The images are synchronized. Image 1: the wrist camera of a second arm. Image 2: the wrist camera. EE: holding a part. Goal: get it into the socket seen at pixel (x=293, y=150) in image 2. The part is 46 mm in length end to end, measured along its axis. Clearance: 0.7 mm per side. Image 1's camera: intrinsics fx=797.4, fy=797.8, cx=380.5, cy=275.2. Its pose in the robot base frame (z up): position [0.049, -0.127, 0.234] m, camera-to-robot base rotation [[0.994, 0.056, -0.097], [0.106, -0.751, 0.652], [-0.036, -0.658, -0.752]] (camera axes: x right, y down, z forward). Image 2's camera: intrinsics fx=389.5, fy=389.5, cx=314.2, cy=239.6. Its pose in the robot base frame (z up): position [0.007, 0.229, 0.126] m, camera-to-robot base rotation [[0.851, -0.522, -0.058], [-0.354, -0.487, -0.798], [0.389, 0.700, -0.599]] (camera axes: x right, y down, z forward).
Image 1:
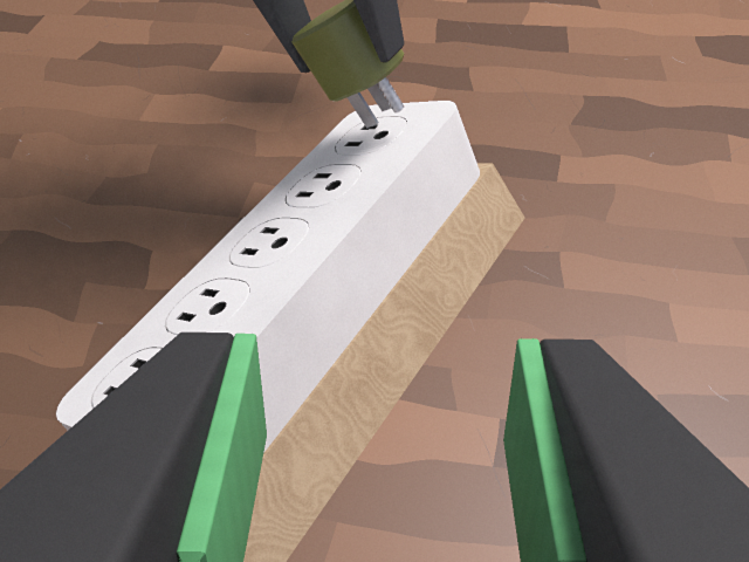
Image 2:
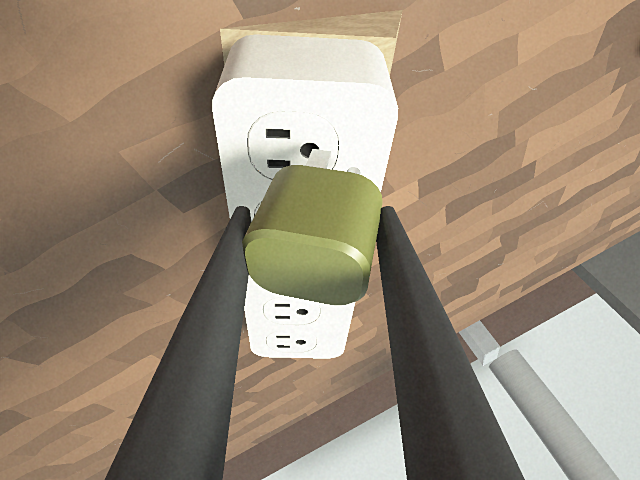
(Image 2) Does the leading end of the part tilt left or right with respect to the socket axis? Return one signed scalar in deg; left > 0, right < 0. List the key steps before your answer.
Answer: Leading end at [336, 169]
30 mm back along its center line: [316, 231]
If it were straight, that would be at [340, 235]
The difference has a component of 23.9 px left
At about 3.5 px/mm, that's 23.9 / 3.5 = 6.8 mm
Its tail end leans asin(6.8 / 30) = 13° that way, so its leading end points right
Answer: -13
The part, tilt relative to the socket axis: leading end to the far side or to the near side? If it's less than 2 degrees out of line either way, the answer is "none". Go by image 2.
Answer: none
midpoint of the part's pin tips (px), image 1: [389, 114]
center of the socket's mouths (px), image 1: [370, 135]
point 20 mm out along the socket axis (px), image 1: [352, 93]
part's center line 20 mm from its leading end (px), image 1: [363, 72]
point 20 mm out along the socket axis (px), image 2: [290, 187]
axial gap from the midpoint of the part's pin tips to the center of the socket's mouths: 9.7 mm
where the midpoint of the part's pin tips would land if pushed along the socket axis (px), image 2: [335, 152]
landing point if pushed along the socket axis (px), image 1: [398, 134]
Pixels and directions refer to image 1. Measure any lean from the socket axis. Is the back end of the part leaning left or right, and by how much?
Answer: Left, 9°
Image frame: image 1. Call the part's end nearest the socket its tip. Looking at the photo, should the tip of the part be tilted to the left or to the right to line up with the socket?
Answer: To the left.
